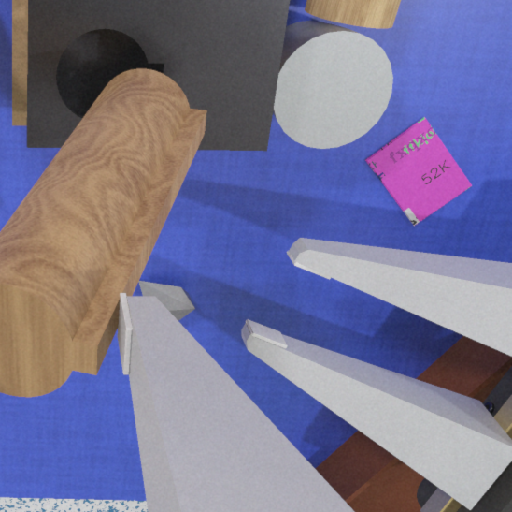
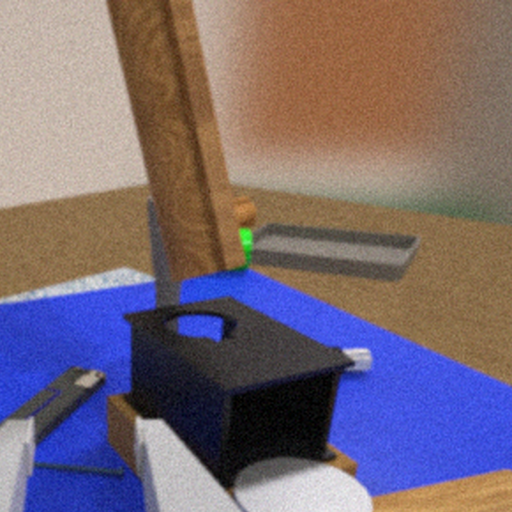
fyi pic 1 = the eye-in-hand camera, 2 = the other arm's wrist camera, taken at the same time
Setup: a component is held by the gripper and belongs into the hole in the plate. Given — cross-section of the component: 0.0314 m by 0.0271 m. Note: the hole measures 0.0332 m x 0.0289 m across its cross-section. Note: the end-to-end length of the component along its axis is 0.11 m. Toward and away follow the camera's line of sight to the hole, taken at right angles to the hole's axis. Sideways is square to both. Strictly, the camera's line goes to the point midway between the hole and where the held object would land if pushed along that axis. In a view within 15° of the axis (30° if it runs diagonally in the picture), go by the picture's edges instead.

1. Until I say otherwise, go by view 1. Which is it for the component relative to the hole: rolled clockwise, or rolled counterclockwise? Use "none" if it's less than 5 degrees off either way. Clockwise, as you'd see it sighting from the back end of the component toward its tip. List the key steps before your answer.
Across its tip, its midline runs from (91, 108) to (198, 121)
Matched to the hole, that would run from (91, 107) to (197, 121)
So it's rolled about 1° counterclockwise
Answer: none
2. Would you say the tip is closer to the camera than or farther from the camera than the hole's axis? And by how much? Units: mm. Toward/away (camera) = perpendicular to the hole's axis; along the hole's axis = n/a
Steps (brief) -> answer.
View 1: tip at (143, 114), hole at (102, 76)
View 2: tip at (208, 271), hole at (200, 322)
Let g be the gap along the axis, d the offset away from view 1's camera, and s the offset to the right in view 1
s ≈ 8.1 mm
In view 1 it looks 13.4 mm out along the axis: 0.26 g + 0.96 d - 0.05 s = 13.4
In view 2 it looks 18.3 mm out along the axis: 0.94 g - 0.28 d - 0.21 s = 18.3
Solving: g = 23.7 mm, d = 8.0 mm
Answer: farther, 8.0 mm
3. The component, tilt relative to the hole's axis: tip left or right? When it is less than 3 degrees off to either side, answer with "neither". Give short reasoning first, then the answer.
Tip at (143, 114)
50 mm back along its center line: (95, 195)
If it were straight, that would be at (167, 177)
The difference has a component of 74.3 px left
At about 4.19 px/mm, that's 74.3 / 4.19 = 17.7 mm
Its back end leans asin(17.7 / 50) = 21° that way, so its tip points right
Answer: right
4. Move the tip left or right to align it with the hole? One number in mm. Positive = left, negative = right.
8.1
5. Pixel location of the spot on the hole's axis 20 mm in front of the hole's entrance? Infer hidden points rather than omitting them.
(107, 94)
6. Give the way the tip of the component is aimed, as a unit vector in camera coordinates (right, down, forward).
[0.33, -0.56, 0.76]
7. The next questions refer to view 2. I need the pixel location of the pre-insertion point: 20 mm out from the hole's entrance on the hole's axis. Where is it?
(203, 273)
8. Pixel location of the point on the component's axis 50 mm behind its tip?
(176, 127)
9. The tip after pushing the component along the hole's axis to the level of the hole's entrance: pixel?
(204, 333)
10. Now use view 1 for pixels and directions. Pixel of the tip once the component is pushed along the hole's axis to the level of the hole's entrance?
(135, 91)
